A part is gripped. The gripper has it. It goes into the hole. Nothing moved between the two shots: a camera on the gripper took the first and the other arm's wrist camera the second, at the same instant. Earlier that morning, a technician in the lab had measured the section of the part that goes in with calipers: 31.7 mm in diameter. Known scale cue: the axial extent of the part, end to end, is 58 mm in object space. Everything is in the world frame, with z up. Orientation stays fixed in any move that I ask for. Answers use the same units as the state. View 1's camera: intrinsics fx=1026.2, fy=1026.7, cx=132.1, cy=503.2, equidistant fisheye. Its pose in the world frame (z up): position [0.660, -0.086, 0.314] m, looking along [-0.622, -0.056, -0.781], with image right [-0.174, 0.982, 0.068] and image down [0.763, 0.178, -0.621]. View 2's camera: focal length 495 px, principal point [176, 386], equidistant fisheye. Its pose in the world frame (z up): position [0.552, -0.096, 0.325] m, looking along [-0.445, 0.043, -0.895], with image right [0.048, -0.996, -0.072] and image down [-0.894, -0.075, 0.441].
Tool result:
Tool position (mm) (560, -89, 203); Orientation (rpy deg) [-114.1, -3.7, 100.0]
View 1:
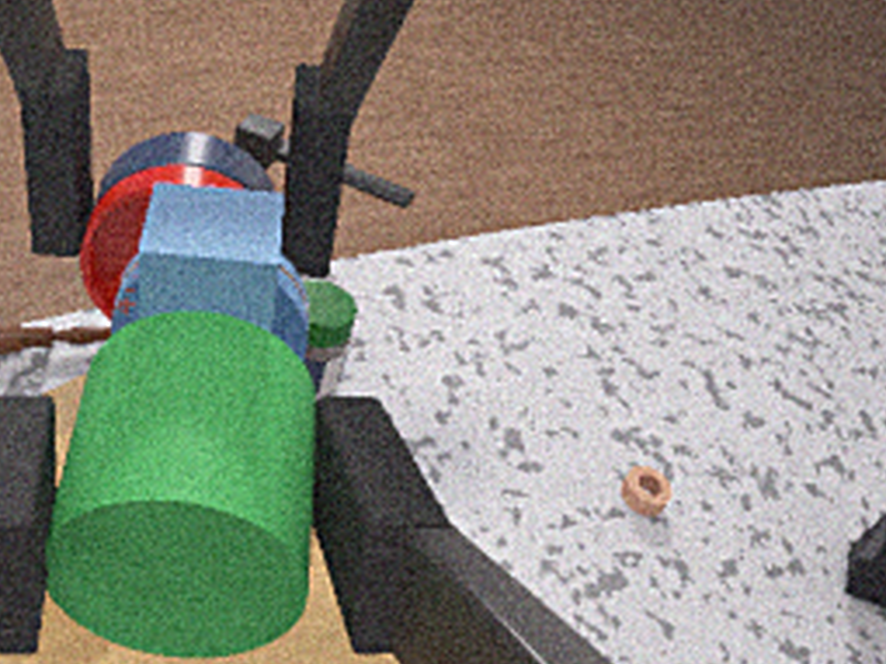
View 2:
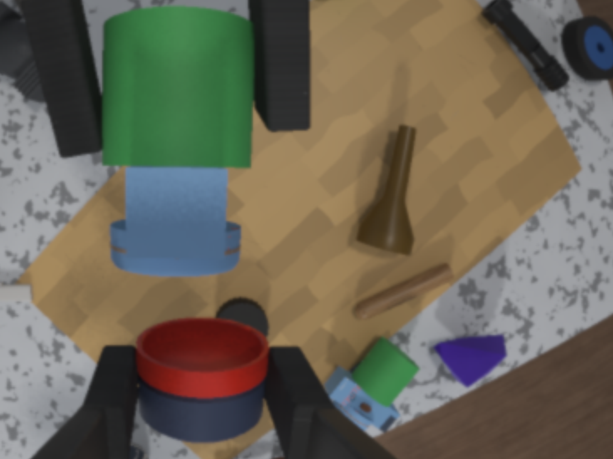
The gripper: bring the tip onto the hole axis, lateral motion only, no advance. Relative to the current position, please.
(1, -7, -14)
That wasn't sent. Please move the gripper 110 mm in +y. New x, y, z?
(560, 21, 203)
